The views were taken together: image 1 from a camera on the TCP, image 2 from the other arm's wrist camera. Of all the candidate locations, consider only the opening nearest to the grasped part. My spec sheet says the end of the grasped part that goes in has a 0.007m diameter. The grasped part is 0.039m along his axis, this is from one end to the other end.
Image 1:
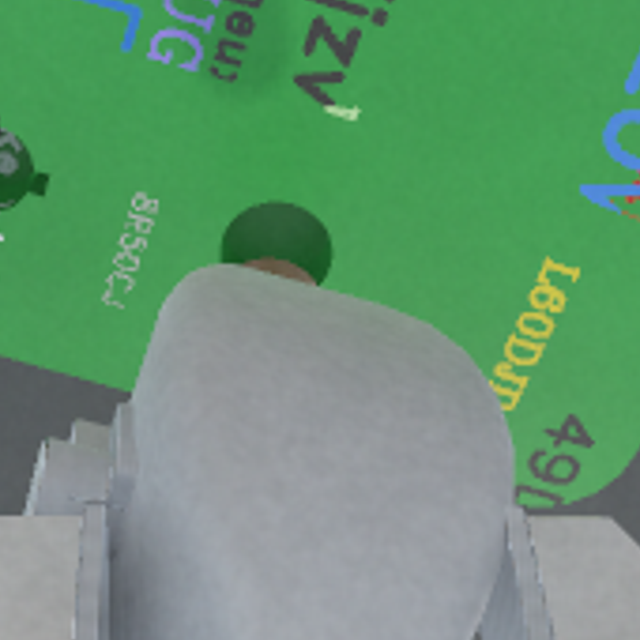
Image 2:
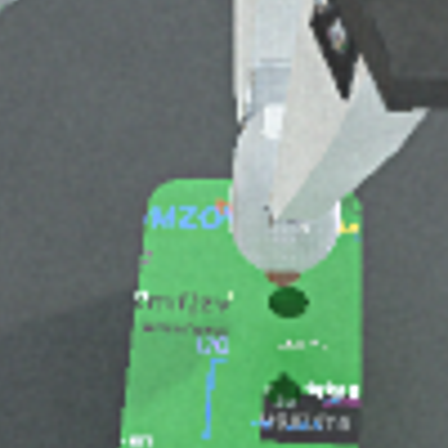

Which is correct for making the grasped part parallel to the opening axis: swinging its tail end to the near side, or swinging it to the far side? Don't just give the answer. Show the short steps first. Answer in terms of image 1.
If it were straight, the grasped part would be seen about 27° from end-on
It's seen about 29° from end-on
Its tail end leans 29 - 27 = 2° to the far side, so its tip points to the near side
So: Near side
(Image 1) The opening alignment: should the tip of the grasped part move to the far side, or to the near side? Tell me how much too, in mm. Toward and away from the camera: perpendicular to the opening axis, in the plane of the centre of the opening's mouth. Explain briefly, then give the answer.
Image 1: tip at [266, 304], opening at [276, 253]
Image 2: tip at [282, 273], opening at [288, 302]
Let g be the gap along the axis, d the offset away from image 1's camera, and s the offset to the right in image 1
s ≈ -0.5 mm
In image 1 it looks 3.3 mm out along the axis: 0.43 g + 0.9 d + 0.01 s = 3.3
In image 2 it looks 5.6 mm out along the axis: 0.59 g + 0.22 d + 0.77 s = 5.6
Solving: g = 10.7 mm, d = -1.4 mm
So: 1.4 mm to the far side
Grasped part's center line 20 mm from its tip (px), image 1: [283, 488]
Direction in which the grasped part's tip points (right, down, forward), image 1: [0.00, -0.61, 0.79]
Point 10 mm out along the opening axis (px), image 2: [288, 271]
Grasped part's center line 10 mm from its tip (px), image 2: [284, 237]
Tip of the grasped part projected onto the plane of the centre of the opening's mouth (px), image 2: [282, 305]
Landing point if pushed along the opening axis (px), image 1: [269, 236]
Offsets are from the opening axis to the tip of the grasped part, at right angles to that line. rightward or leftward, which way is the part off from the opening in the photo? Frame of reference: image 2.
leftward
